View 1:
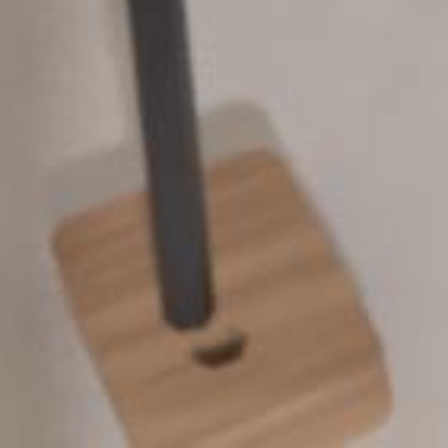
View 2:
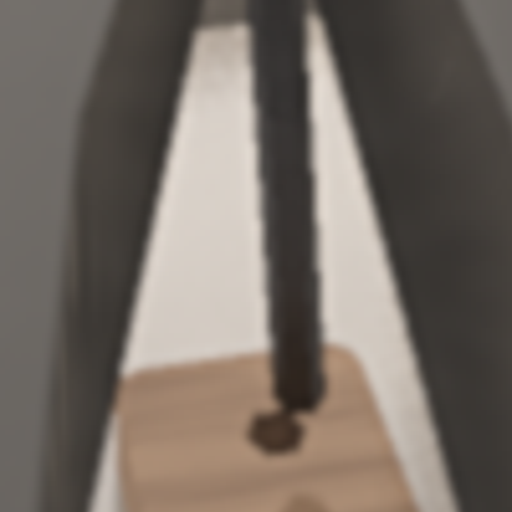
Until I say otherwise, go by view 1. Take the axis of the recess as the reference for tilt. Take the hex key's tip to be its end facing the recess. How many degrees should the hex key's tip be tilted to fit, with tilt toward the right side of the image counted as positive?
5°
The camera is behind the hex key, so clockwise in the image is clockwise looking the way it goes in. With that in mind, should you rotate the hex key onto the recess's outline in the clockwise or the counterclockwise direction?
Rotate it in the counterclockwise direction.
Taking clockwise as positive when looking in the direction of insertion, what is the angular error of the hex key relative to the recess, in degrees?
13°
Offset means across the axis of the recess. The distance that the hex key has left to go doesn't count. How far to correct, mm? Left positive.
-1.7 mm
